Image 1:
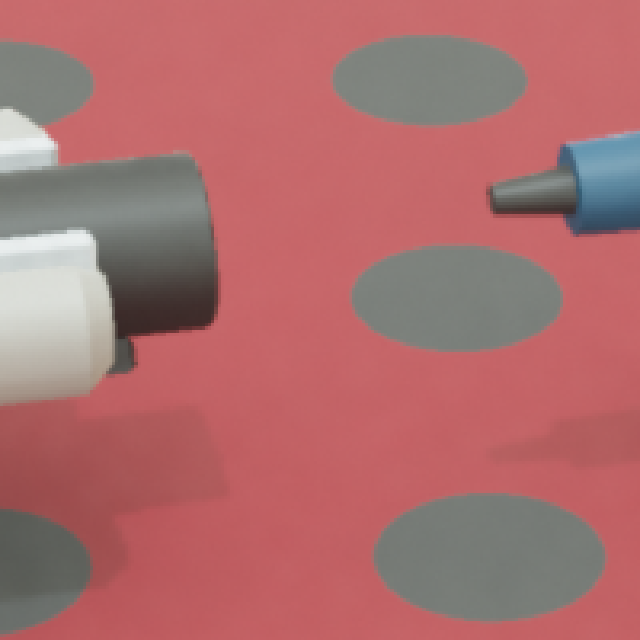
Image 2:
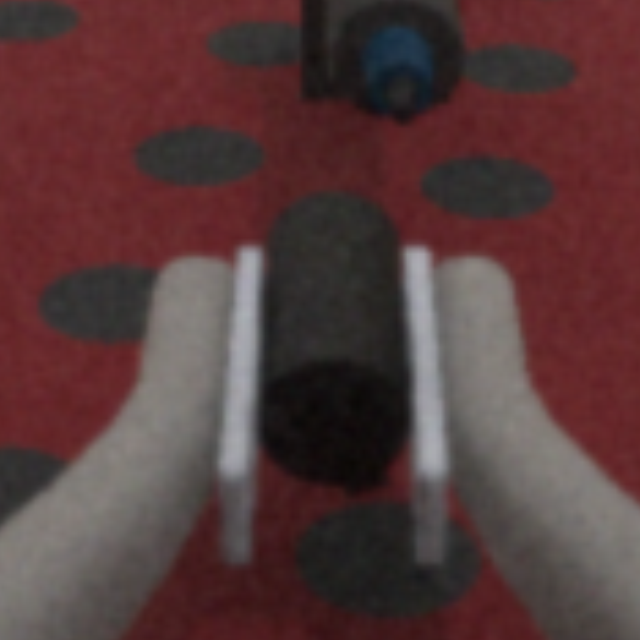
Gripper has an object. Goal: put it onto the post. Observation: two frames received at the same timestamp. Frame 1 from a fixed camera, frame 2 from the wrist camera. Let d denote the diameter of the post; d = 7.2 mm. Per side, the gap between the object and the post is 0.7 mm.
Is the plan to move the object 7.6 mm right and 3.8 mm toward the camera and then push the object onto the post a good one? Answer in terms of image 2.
Yes. It's already straight, so go ahead.
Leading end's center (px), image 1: [200, 239]
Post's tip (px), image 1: [491, 199]
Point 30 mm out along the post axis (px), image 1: [64, 252]
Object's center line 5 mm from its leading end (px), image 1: [130, 247]
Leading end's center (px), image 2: [333, 248]
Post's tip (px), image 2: [403, 115]
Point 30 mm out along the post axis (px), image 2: [419, 266]
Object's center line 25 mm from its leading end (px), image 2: [333, 401]
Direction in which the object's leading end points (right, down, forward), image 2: [0.00, -0.40, 0.92]
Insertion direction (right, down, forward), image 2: [-0.01, -0.40, 0.92]
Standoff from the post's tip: 19.1 mm
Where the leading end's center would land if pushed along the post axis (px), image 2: [330, 154]
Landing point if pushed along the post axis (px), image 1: [463, 207]
